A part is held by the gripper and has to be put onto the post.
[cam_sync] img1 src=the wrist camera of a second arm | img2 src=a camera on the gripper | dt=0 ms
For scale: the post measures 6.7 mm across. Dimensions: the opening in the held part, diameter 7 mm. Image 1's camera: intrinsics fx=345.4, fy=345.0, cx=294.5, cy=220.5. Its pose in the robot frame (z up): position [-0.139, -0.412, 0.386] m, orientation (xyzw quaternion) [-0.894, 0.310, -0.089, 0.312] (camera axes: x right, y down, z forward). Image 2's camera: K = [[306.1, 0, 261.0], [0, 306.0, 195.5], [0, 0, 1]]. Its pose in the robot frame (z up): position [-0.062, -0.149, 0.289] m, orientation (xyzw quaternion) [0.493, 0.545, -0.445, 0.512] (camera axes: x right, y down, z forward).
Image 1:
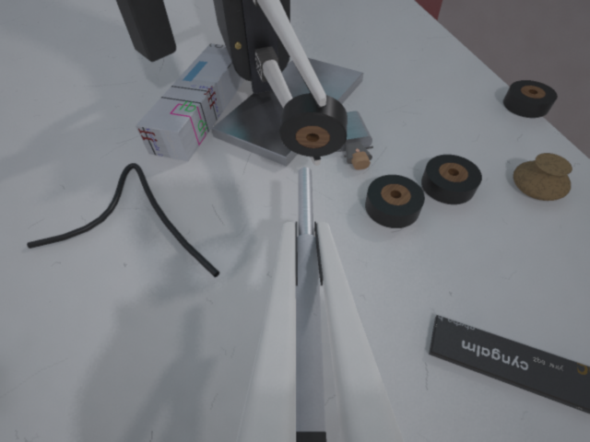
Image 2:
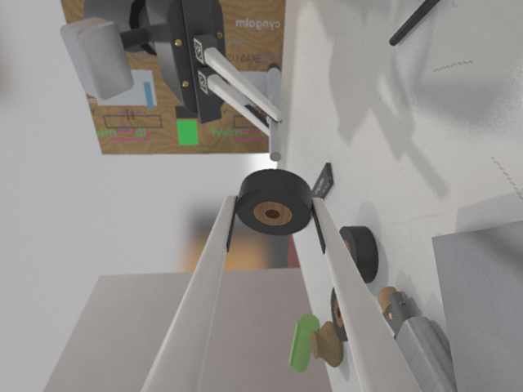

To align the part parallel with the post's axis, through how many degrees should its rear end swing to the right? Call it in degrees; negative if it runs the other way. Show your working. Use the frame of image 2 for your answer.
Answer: Leading end at [275, 193]
10 mm back along its center line: [273, 208]
If it were straight, that would be at [276, 207]
The difference has a component of 2.7 px to the left
At about 2.1 px/mm, that's 2.7 / 2.1 = 1.3 mm
Its rear end leans asin(1.3 / 10) = 7° that way, so its leading end points to the right
Final answer: +7

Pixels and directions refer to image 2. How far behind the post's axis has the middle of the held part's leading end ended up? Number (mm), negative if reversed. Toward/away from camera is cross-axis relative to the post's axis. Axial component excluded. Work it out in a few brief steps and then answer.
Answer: Image 2: leading end at [275, 193], post at [275, 157]
Image 1: leading end at [312, 137], post at [304, 171]
Let g be the gap along the axis, d the offset away from image 2's camera, and s the offset to the right in image 2
s ≈ -0.1 mm
In image 2 it looks 17.9 mm out along the axis: 0.6 g + 0.8 d = 17.9
In image 1 it looks 17.7 mm out along the axis: 0.76 g - 0.06 d - 0.65 s = 17.7
Solving: g = 23.6 mm, d = 4.7 mm
Final answer: +4.7

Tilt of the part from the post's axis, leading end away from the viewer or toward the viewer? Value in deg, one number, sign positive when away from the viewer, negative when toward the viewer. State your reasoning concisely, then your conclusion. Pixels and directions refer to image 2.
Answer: Leading end at [275, 193]
10 mm back along its center line: [273, 208]
If it were straight, that would be at [276, 207]
The difference has a component of 1.2 px away from the viewer
At about 1.44 px/mm, that's 1.2 / 1.44 = 0.8 mm
Its rear end leans asin(0.8 / 10) = 5° that way, so its leading end points toward the viewer
Final answer: -5
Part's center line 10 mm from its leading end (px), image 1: [313, 122]
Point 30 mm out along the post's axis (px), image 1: [304, 128]
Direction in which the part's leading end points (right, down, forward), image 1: [-0.09, 0.90, -0.43]
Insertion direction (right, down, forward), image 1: [0.00, 0.84, -0.54]
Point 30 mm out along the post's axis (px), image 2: [276, 195]
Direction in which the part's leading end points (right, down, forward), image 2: [0.15, -0.75, 0.64]
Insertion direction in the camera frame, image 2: [0.02, -0.70, 0.71]
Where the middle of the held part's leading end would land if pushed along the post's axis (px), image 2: [275, 163]
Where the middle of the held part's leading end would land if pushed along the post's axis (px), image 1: [314, 172]
